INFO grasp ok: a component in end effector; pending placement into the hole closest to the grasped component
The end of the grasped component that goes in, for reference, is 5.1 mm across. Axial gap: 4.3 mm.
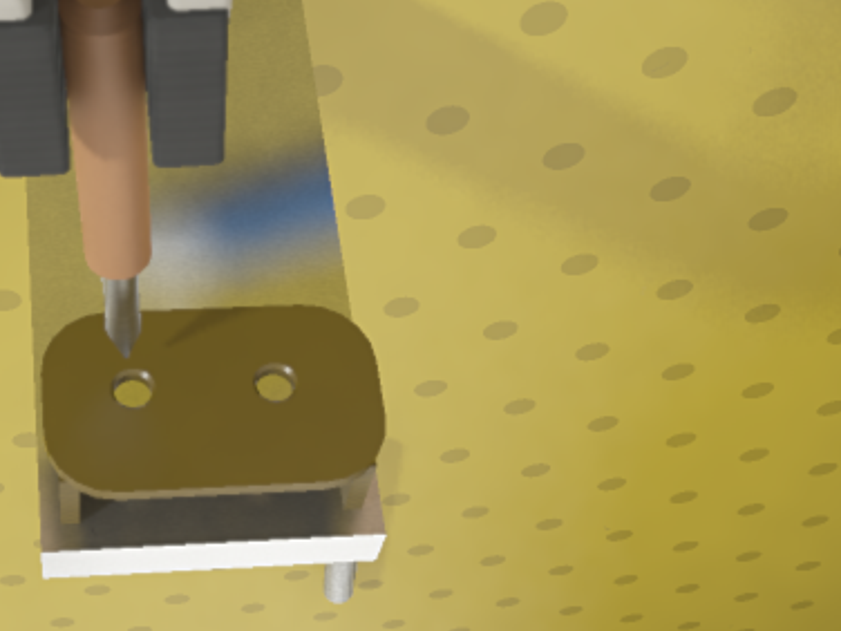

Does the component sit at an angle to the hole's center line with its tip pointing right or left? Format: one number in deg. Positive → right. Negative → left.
+3
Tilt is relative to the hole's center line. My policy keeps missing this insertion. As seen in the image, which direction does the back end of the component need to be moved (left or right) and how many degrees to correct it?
Right, 3 degrees
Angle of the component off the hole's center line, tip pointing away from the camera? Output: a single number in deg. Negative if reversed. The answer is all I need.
0
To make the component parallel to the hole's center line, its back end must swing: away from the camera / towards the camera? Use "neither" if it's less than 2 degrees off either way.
neither
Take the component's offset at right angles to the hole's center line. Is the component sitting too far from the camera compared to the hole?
Yes
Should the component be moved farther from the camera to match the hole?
No
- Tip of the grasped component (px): (125, 355)
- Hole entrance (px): (133, 388)
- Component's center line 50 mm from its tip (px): (110, 141)
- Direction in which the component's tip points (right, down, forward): [-0.01, 0.45, 0.89]
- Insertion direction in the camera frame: [-0.07, 0.46, 0.89]
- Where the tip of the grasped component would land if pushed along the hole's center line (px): (125, 370)
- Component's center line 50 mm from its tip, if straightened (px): (133, 140)
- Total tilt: 3 degrees
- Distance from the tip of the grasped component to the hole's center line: 4 mm
